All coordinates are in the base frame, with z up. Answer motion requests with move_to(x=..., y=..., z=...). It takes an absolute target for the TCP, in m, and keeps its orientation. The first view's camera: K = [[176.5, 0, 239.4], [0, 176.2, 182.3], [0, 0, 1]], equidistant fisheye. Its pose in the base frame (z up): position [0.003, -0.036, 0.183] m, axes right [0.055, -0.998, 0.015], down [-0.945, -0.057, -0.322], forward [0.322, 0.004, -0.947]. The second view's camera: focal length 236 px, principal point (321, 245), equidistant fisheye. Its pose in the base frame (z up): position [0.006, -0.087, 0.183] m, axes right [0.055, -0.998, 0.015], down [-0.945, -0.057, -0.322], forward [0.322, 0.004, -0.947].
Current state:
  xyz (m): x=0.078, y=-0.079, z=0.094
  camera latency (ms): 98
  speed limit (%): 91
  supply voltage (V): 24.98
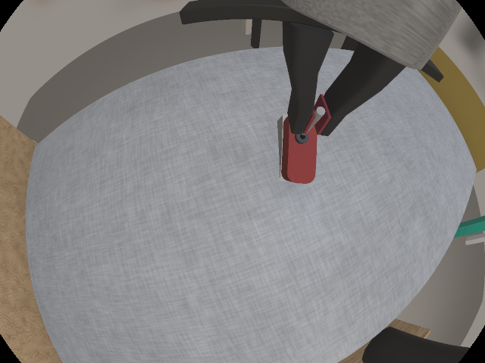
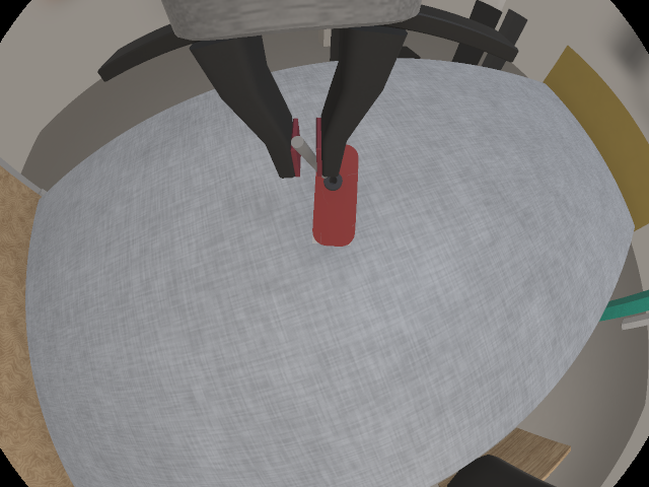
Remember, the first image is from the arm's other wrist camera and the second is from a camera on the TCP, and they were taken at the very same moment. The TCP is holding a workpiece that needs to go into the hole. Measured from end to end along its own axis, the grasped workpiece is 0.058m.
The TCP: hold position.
move_to(x=0.078, y=-0.079, z=0.094)
